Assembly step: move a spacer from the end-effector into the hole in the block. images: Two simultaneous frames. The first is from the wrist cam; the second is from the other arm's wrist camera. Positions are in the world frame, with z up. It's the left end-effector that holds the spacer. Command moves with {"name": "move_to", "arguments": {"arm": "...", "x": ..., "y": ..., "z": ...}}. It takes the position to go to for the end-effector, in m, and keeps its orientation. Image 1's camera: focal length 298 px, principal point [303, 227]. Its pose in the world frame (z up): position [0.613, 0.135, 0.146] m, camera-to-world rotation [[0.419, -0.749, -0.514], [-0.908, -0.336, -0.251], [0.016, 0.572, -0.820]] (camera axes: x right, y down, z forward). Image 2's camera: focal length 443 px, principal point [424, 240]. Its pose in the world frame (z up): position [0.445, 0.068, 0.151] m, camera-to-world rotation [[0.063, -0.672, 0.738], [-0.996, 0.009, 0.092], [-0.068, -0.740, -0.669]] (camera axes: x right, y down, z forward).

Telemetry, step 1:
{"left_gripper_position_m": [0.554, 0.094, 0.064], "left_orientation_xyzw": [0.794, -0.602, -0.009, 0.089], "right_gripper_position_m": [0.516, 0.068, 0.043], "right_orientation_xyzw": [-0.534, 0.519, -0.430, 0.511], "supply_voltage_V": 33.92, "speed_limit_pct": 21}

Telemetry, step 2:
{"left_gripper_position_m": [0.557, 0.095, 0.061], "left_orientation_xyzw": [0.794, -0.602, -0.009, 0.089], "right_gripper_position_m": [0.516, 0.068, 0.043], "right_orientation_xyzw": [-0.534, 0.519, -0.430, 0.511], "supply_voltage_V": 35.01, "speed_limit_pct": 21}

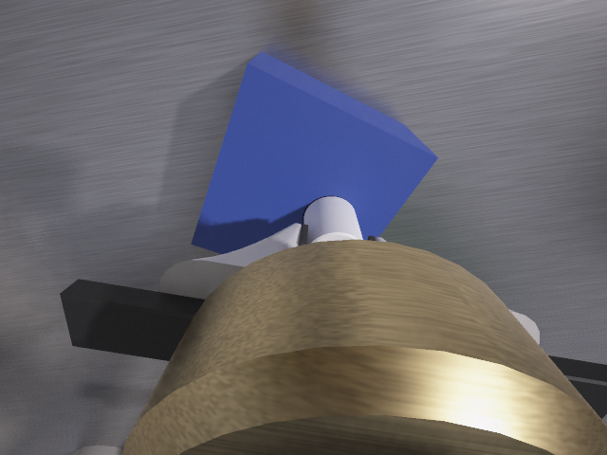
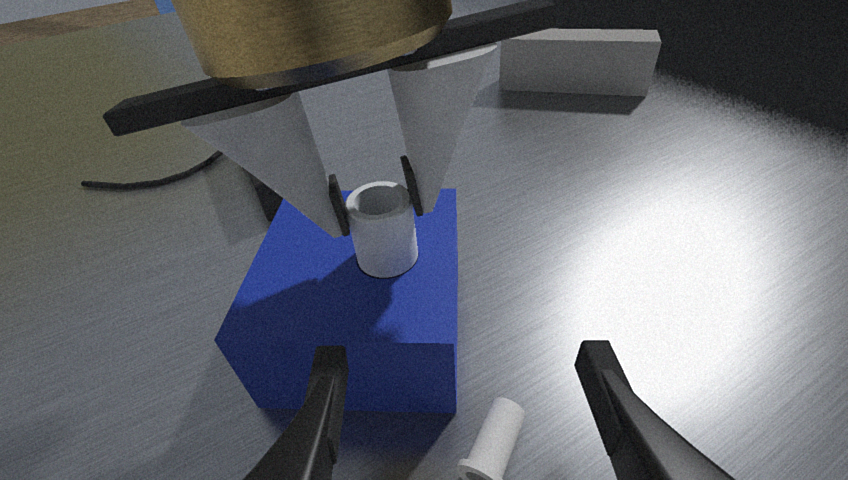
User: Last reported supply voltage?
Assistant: 35.01 V
